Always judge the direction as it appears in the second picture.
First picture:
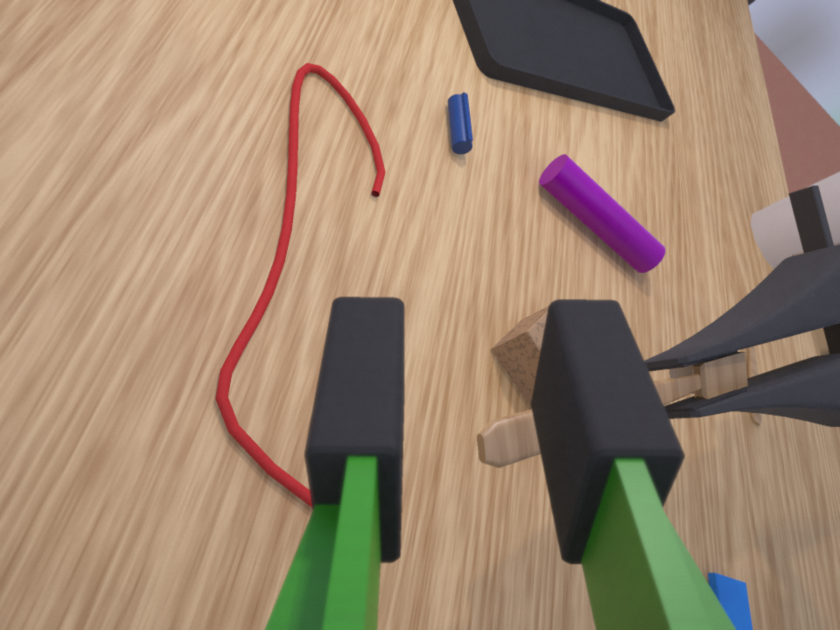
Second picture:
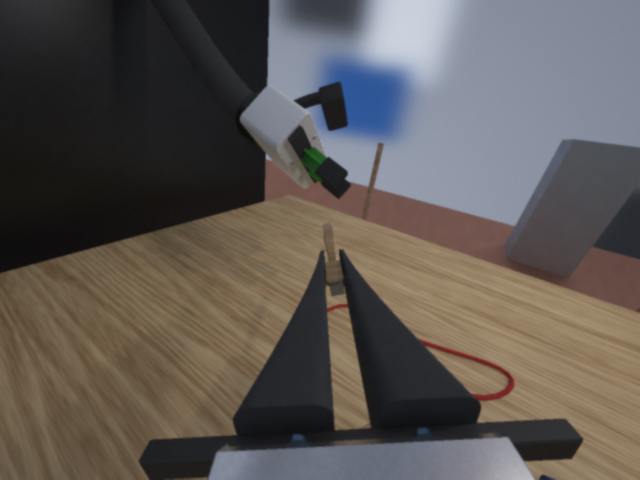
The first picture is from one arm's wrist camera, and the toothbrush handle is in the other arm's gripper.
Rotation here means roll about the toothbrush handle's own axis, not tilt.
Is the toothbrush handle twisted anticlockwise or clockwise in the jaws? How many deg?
Anticlockwise, 9 degrees
